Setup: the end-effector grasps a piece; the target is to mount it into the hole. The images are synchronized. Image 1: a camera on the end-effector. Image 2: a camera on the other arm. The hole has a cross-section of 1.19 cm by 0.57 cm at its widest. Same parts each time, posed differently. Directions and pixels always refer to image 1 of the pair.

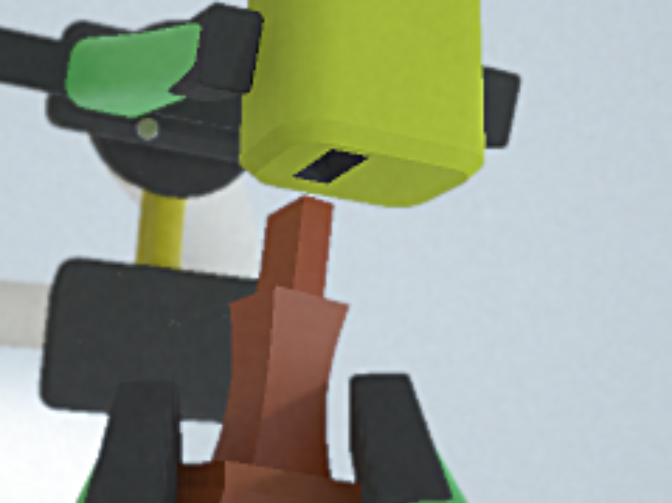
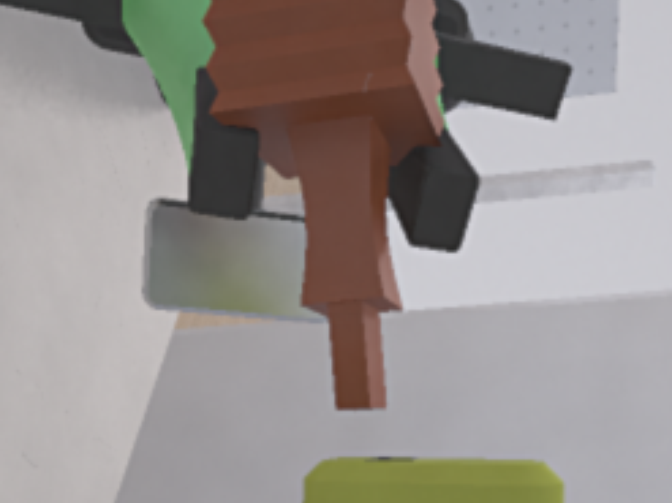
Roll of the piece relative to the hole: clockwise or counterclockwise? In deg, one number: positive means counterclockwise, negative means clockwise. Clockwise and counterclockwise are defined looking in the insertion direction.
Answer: -2.5
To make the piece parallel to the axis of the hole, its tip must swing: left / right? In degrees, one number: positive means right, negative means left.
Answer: -4.8
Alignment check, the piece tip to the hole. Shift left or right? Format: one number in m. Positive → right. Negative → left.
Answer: +0.0038
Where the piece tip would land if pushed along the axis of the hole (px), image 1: (300, 163)
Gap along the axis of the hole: 0.0063 m

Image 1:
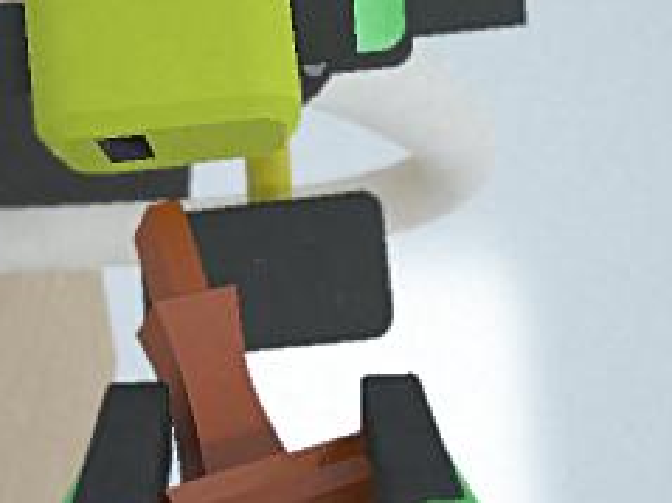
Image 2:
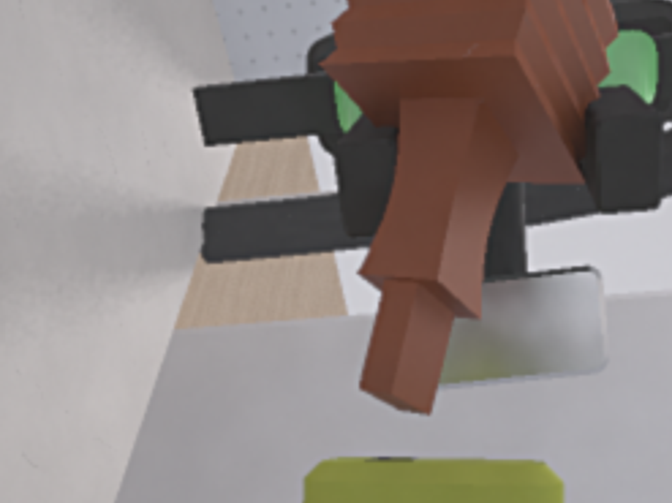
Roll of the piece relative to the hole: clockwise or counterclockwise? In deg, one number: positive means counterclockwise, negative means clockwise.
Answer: -20.0
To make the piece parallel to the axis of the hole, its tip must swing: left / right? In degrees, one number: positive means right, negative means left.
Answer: +10.4
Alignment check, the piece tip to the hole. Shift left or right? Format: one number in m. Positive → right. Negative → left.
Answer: -0.0026
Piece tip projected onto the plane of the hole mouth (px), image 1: (150, 166)
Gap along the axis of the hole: 0.0069 m

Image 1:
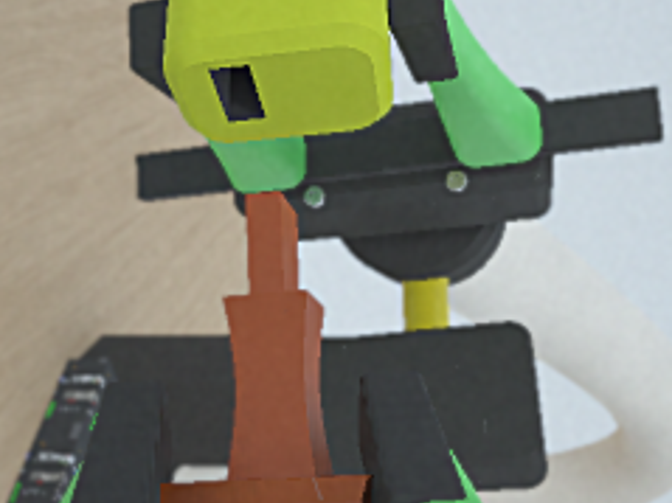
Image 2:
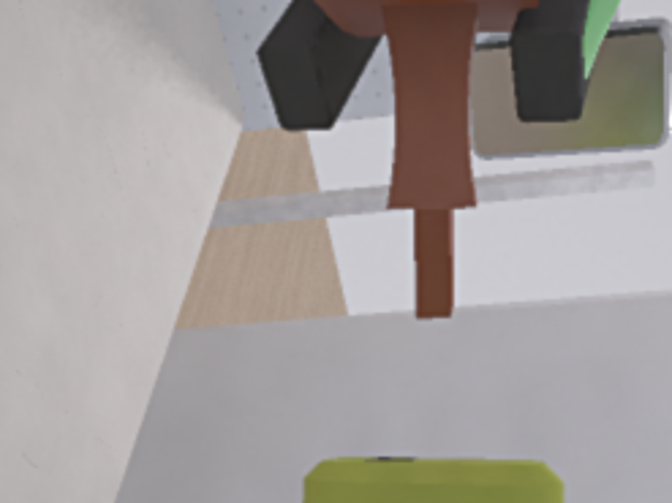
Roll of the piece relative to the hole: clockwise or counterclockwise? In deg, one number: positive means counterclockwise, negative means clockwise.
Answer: +2.1
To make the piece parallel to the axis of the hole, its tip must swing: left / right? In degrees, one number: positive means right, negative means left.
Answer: +3.3
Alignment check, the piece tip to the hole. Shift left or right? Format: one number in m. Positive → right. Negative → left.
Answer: -0.0049
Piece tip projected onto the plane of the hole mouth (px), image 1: (273, 88)
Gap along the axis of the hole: 0.0187 m

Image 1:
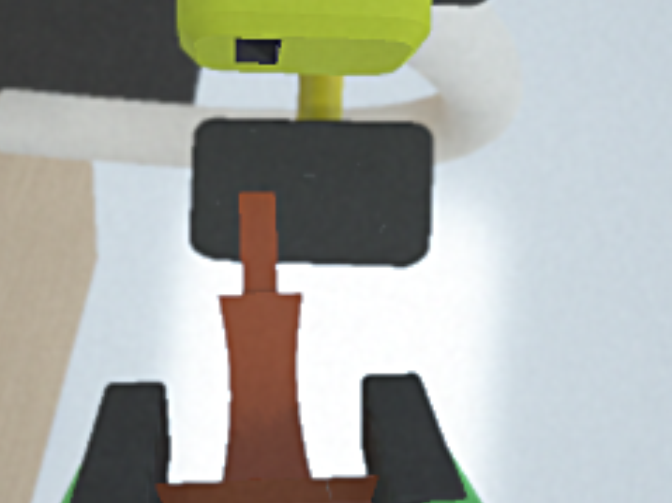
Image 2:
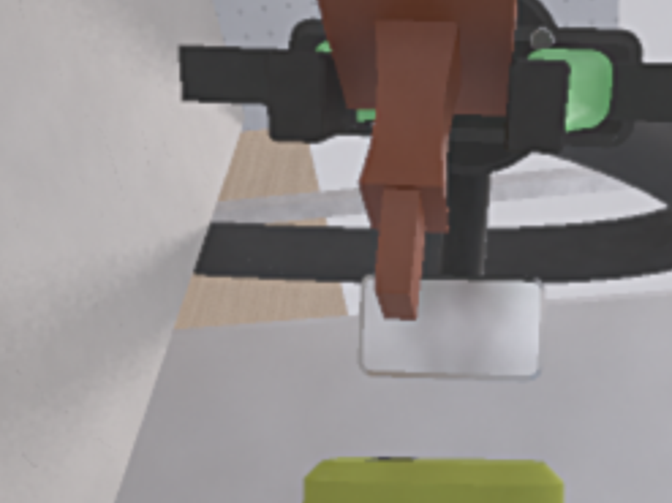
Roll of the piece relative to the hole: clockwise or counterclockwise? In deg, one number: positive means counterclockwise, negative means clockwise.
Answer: +2.0
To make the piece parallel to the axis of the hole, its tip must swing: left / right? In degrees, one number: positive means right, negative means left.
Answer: +3.2
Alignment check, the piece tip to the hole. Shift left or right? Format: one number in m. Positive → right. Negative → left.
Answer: -0.0005
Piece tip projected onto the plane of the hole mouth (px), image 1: (260, 58)
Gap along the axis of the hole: 0.0189 m

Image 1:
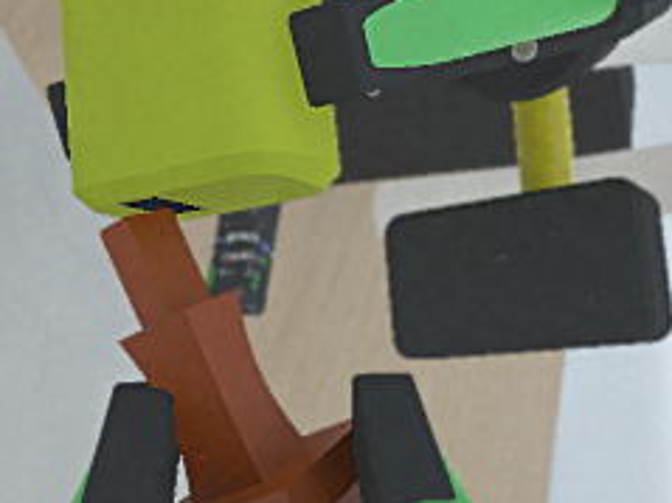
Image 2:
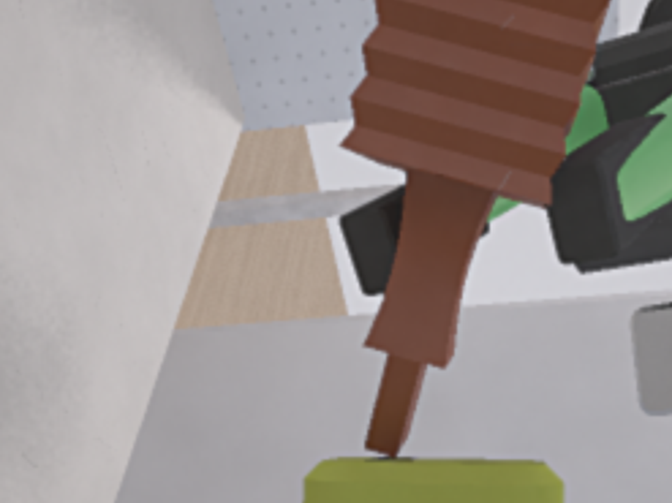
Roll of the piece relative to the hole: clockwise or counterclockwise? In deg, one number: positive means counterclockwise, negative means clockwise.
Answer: +1.1
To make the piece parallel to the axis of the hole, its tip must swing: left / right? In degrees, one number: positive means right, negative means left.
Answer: +19.7
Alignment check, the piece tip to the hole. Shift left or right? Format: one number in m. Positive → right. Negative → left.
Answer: +0.0035
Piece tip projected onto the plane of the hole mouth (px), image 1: (134, 204)
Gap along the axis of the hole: 0.0018 m
